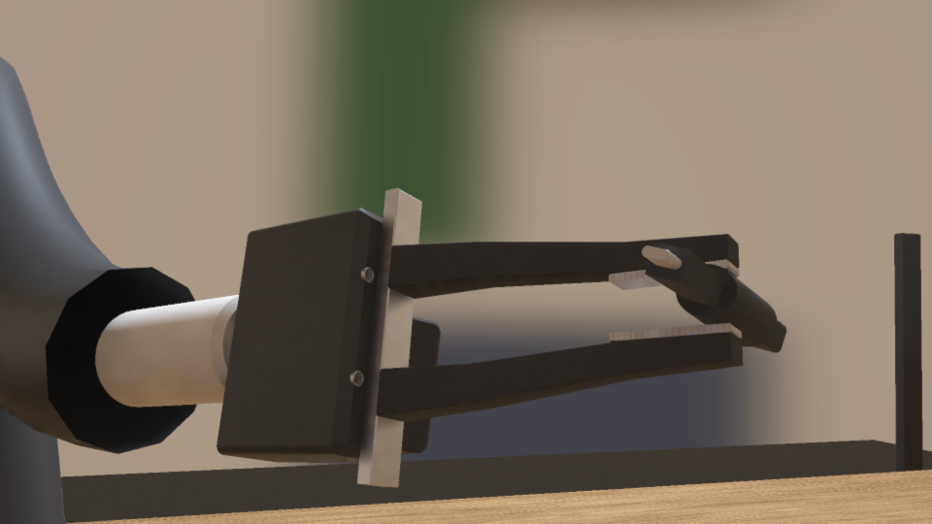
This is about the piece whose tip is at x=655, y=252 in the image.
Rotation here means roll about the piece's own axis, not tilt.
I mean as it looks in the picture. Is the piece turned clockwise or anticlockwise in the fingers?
clockwise

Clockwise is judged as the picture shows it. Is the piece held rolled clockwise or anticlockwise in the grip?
clockwise

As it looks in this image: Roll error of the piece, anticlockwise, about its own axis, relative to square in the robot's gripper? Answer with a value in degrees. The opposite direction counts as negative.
-19

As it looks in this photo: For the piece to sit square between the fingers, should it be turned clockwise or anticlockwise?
anticlockwise
